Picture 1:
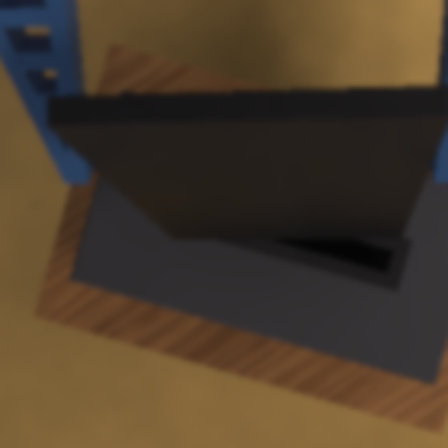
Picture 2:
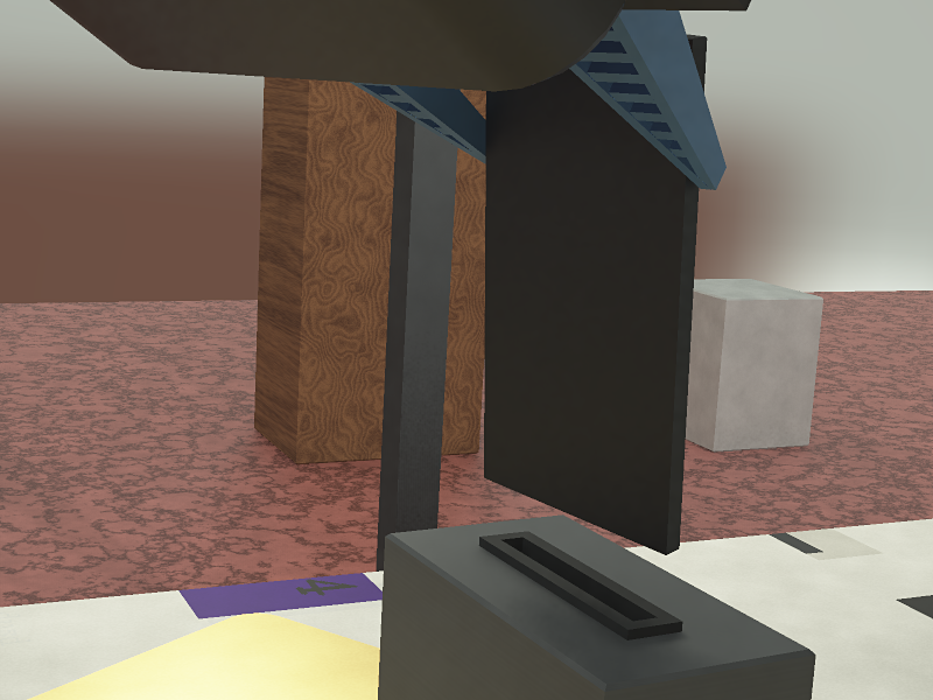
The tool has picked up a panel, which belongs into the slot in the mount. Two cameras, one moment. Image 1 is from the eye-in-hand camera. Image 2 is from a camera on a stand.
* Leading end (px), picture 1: (286, 230)
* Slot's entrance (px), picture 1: (283, 231)
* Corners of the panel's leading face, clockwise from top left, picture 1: (174, 222), (401, 219), (402, 237), (173, 240)
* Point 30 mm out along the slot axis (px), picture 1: (286, 229)
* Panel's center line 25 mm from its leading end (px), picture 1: (279, 208)
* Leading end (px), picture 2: (576, 512)
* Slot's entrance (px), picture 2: (573, 575)
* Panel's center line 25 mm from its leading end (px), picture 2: (580, 387)
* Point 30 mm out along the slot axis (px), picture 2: (584, 421)
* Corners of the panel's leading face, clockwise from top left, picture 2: (483, 478), (497, 473), (679, 549), (666, 556)
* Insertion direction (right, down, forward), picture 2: [-0.05, 0.98, 0.19]
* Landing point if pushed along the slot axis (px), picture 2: (572, 575)
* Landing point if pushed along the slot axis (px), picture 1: (285, 230)
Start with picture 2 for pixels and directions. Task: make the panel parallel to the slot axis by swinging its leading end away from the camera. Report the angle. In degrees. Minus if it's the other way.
-9
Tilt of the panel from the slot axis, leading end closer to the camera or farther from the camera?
Farther
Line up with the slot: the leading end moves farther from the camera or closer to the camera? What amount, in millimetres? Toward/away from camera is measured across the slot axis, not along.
0 mm
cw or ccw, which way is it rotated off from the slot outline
ccw
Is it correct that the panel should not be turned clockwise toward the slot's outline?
No
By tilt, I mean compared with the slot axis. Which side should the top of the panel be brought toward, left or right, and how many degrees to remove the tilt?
Right, 2°
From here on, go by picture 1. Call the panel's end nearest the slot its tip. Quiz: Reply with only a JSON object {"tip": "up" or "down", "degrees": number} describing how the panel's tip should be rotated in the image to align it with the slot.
{"tip": "up", "degrees": 8}
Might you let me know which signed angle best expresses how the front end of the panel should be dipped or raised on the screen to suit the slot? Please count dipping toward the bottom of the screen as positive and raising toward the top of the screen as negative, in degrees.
-8°
